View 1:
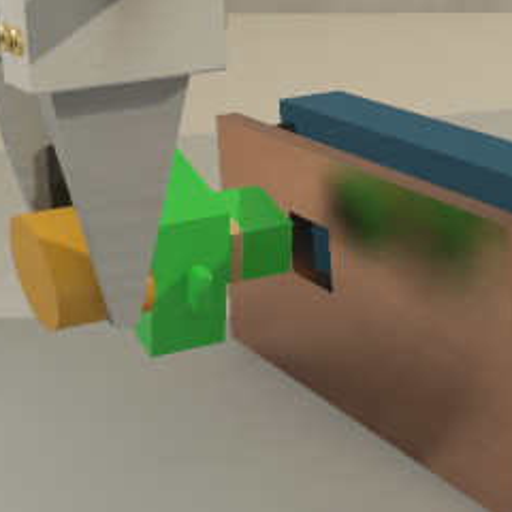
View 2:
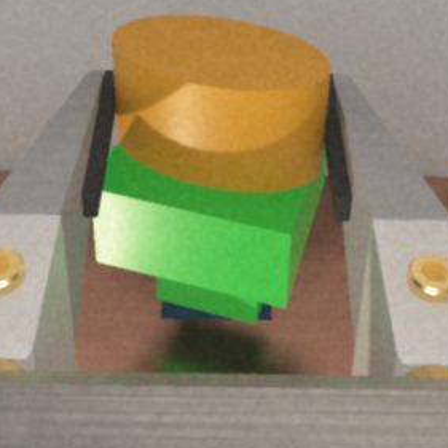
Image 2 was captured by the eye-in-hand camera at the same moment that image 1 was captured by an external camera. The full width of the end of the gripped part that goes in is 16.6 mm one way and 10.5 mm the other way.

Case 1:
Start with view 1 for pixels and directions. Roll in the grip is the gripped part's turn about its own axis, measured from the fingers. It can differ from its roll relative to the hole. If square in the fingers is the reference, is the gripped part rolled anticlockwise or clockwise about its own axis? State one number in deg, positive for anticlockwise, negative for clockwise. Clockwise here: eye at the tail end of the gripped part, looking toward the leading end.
-17
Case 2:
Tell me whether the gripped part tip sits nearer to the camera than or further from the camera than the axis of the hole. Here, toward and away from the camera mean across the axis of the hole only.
Nearer
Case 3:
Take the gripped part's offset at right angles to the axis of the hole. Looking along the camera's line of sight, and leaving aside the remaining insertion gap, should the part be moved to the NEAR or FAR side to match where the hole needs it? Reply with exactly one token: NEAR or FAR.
FAR
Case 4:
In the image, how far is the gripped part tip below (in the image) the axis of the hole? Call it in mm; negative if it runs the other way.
-5.9
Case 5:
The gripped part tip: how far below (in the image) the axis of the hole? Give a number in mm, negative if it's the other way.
-5.9
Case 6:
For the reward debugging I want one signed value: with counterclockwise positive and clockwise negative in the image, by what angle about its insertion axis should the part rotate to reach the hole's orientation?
17°
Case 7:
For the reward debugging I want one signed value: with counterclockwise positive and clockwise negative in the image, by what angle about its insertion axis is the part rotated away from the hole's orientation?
-17°
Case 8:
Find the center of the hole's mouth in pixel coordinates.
(310, 251)
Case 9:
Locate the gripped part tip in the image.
(275, 227)
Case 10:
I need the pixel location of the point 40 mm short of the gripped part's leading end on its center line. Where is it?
(74, 264)
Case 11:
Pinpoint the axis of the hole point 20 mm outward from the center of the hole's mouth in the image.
(215, 269)
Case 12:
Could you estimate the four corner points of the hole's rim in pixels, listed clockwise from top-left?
(289, 210), (328, 228), (332, 293), (293, 272)
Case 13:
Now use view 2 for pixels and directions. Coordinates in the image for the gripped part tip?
(215, 288)
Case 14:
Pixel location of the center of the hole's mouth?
(216, 289)
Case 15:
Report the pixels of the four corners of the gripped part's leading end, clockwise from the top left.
(180, 255), (269, 277), (253, 324), (160, 300)
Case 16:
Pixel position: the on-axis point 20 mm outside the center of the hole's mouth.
(218, 205)
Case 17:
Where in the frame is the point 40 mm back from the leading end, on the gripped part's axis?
(218, 95)
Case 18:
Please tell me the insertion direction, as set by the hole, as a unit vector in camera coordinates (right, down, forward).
[-0.01, 0.85, 0.52]
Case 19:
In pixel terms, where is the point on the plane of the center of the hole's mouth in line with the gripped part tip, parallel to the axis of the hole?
(215, 318)
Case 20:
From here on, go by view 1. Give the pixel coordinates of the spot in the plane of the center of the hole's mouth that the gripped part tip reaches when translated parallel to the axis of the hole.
(308, 221)
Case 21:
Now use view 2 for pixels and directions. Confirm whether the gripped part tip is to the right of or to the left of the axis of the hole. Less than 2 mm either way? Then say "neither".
neither
